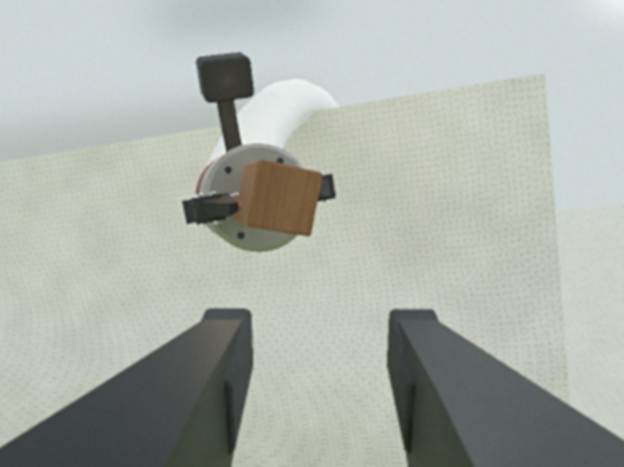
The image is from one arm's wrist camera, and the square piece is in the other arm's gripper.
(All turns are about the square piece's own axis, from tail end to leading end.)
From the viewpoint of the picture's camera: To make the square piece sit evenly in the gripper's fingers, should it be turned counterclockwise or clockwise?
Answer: Counterclockwise
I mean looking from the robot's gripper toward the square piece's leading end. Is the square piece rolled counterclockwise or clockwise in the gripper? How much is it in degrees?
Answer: Counterclockwise, 21 deg
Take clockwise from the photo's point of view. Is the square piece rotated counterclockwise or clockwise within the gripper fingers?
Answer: Clockwise
